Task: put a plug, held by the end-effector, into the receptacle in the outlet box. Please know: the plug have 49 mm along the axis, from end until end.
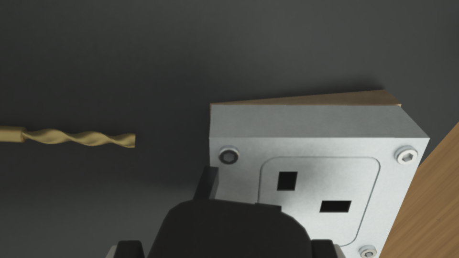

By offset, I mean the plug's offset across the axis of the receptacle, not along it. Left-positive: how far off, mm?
21.2 mm
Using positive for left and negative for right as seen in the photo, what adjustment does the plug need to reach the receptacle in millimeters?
-21.2 mm
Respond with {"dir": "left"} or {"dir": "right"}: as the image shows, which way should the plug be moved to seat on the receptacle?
{"dir": "right"}
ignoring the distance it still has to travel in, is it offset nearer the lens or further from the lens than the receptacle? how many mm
nearer the lens, 9.6 mm
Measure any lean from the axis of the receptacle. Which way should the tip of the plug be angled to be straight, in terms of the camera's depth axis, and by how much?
Toward the camera, 3°
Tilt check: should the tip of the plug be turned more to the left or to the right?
left
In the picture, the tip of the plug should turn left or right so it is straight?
left
